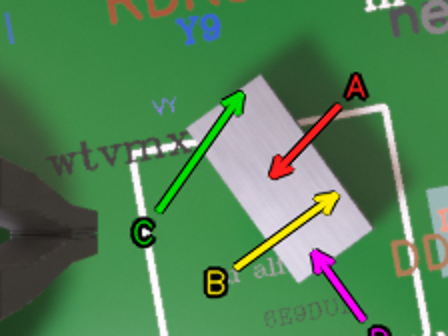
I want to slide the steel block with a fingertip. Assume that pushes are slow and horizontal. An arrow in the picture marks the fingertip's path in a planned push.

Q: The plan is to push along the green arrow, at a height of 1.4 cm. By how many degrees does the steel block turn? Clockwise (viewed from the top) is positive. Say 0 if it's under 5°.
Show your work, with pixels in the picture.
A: The push goes from (159, 210) to (240, 95).
In the picture, it goes mostly up.
The center of mass is at (284, 180).
The push's line passes left of the center of mass.
Pushing up, left of the center of mass, turns it clockwise.
Answer: 33
